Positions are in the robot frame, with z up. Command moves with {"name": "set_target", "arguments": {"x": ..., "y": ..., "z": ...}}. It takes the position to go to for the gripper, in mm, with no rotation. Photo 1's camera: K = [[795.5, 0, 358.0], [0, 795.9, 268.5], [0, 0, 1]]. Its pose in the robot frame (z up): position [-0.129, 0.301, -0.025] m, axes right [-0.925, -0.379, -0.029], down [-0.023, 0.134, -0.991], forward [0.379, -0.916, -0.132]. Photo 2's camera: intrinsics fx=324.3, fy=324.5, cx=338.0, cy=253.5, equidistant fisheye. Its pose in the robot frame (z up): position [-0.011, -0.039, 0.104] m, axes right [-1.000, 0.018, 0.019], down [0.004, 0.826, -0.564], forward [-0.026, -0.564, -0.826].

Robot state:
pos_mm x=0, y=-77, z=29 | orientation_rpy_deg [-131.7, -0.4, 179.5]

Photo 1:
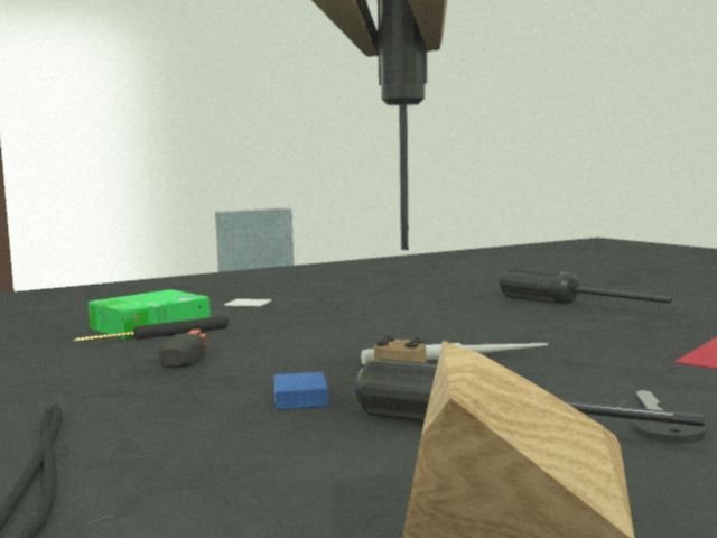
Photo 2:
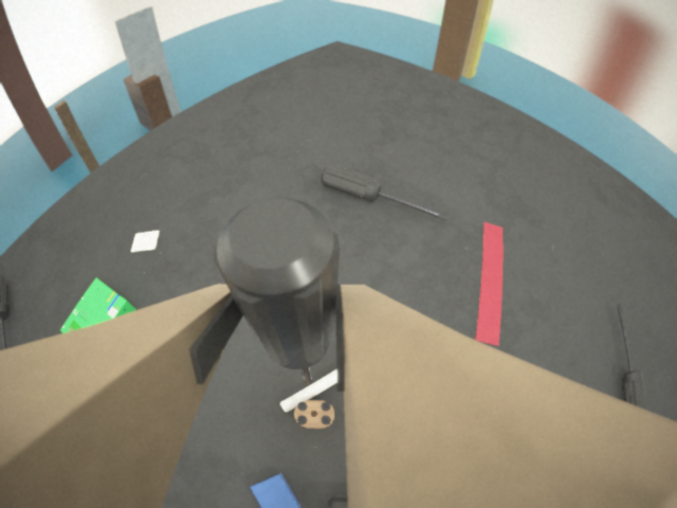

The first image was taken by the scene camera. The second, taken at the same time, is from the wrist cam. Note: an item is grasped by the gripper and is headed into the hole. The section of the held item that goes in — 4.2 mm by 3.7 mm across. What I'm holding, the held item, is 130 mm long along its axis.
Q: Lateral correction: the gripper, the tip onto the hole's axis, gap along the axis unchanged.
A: {"name": "set_target", "arguments": {"x": -1, "y": -65, "z": 29}}
